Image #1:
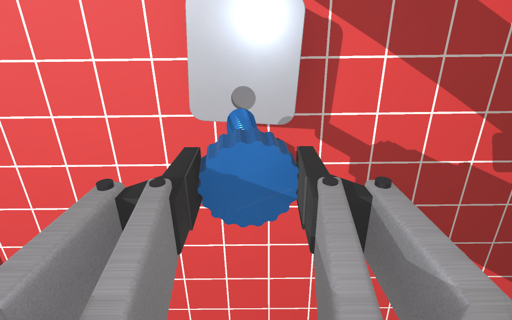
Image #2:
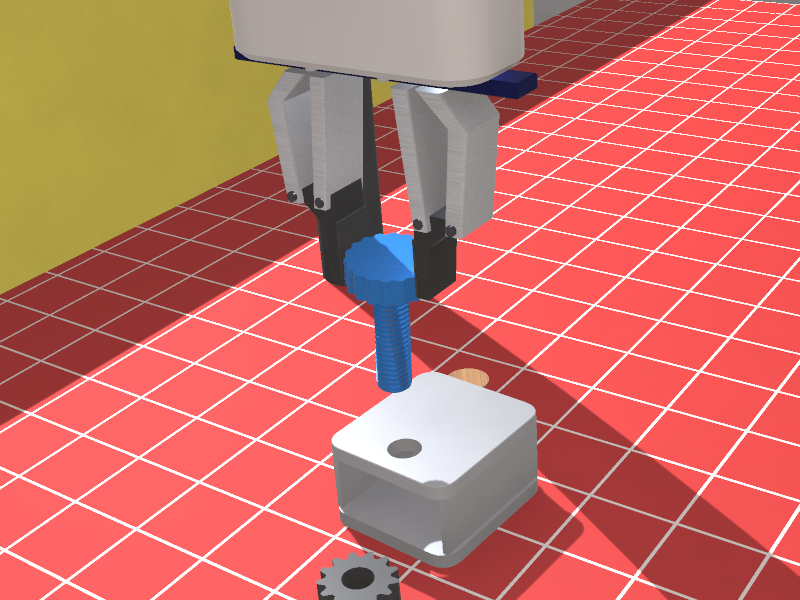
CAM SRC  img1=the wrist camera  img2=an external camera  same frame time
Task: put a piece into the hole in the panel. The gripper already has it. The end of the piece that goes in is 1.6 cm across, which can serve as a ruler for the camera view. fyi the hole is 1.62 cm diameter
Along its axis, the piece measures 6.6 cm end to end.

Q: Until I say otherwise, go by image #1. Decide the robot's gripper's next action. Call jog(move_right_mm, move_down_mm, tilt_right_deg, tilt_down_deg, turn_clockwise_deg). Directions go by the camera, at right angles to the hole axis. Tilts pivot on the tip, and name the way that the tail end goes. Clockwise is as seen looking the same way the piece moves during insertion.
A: jog(-0.4, -3.8, -6, -4, 0)
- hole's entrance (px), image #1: (243, 98)
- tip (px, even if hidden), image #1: (240, 121)
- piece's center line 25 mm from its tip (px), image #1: (243, 140)
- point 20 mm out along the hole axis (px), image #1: (241, 106)
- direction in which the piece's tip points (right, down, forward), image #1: [-0.11, -0.48, 0.87]
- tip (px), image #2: (394, 382)
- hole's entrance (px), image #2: (404, 448)
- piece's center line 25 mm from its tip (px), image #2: (392, 337)
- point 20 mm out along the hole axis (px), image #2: (401, 411)
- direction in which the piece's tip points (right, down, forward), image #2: [0.03, 0.83, 0.56]
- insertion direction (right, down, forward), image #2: [0.07, 0.89, 0.46]
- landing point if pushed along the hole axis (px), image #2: (400, 452)
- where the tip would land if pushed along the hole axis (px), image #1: (244, 104)
